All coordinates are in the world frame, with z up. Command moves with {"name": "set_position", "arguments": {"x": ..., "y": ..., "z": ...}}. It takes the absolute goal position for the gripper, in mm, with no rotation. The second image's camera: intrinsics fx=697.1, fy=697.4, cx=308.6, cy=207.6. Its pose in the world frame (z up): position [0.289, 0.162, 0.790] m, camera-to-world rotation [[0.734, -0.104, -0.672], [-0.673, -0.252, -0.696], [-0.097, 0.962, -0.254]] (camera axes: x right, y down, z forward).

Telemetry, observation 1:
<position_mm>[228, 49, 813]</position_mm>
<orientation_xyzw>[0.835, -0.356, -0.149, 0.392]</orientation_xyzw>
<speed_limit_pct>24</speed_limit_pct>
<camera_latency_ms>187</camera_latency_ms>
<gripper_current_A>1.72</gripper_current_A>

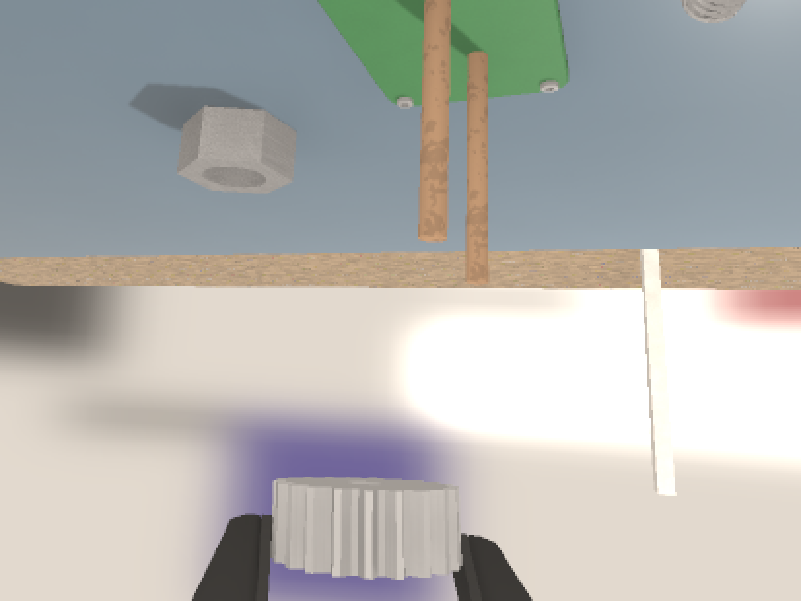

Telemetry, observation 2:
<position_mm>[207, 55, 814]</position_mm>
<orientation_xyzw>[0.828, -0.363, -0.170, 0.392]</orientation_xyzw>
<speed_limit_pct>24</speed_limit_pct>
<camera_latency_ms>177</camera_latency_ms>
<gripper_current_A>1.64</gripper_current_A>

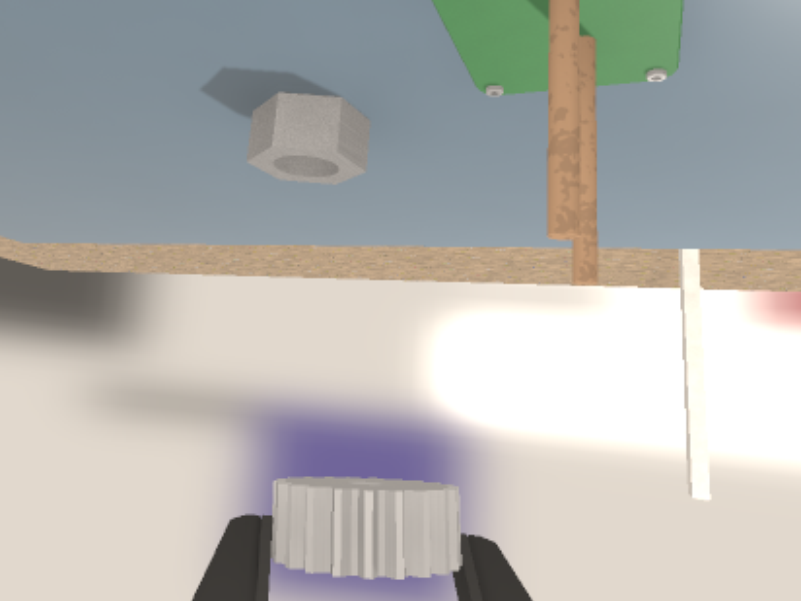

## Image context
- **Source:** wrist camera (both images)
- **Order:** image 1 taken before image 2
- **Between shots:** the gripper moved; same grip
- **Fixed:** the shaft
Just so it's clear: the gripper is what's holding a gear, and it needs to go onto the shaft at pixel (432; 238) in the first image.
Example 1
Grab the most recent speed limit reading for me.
24%

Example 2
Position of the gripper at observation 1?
[228, 49, 813]
